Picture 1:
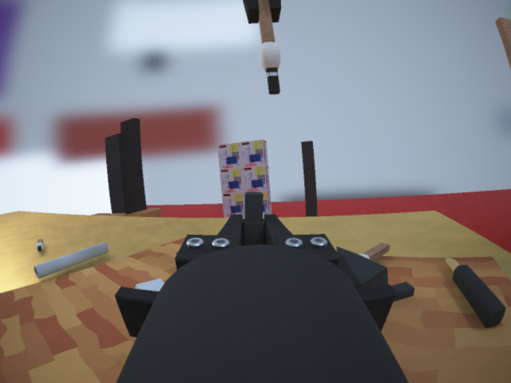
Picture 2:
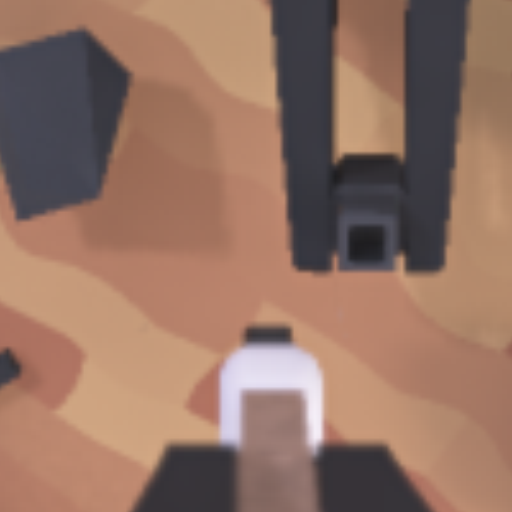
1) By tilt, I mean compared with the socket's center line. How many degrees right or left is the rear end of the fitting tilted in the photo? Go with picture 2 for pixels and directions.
5.0° right.

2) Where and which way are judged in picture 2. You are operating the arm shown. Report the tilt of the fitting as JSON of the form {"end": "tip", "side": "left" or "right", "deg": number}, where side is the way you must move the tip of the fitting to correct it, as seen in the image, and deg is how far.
{"end": "tip", "side": "right", "deg": 5.0}

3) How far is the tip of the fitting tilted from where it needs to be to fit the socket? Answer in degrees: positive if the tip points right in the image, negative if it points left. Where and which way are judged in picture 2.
-5.0°

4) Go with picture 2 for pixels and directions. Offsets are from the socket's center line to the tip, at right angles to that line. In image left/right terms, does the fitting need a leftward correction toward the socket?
No
